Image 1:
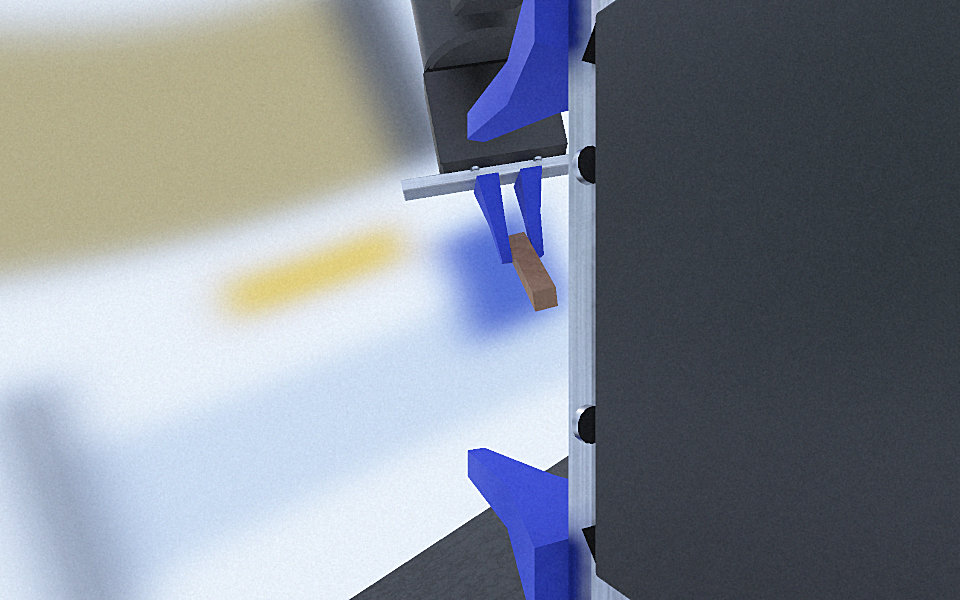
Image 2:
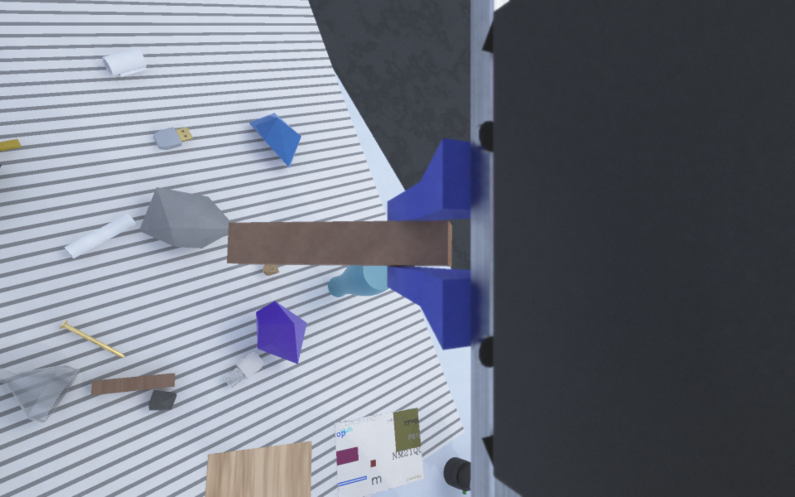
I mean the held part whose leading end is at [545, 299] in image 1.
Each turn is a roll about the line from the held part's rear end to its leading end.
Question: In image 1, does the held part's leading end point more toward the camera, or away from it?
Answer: Toward
